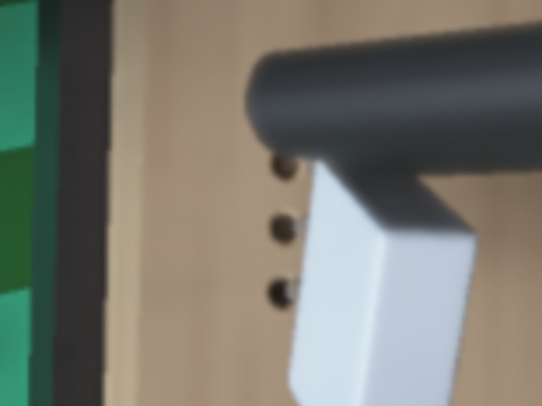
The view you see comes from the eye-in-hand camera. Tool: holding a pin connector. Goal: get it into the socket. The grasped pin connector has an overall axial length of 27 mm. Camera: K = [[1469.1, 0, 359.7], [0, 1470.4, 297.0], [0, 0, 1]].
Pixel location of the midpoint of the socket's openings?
[285, 228]
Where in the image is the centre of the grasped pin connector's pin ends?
[307, 224]
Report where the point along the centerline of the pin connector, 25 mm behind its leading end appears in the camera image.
[403, 353]
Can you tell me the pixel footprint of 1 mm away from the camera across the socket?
12.1
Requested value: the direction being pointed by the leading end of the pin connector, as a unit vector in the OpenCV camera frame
[-0.26, -0.35, 0.90]
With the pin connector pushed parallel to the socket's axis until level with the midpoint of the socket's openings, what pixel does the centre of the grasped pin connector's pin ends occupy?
[287, 228]
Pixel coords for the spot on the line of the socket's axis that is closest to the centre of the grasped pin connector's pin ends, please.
[305, 224]
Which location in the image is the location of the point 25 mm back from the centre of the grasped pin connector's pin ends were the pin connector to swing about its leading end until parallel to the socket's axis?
[431, 202]
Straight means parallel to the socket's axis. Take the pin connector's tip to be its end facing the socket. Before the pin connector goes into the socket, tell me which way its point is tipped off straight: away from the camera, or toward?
Away
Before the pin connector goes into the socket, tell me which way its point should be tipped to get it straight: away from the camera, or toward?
Toward
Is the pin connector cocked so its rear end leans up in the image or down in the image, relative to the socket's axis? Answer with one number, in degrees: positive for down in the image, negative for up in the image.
20.2
